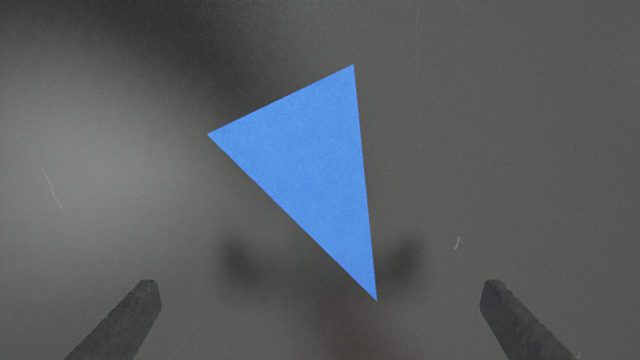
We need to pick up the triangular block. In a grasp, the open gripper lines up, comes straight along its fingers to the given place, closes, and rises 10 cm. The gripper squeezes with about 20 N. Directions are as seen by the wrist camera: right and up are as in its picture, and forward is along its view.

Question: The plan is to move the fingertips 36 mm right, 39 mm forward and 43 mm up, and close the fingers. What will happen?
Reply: A finger hits the triangular block on the way in.

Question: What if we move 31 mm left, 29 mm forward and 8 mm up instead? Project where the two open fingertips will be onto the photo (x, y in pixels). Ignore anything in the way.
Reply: [113, 250] and [369, 250]

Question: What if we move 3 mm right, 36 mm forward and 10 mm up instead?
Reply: [206, 242] and [449, 242]
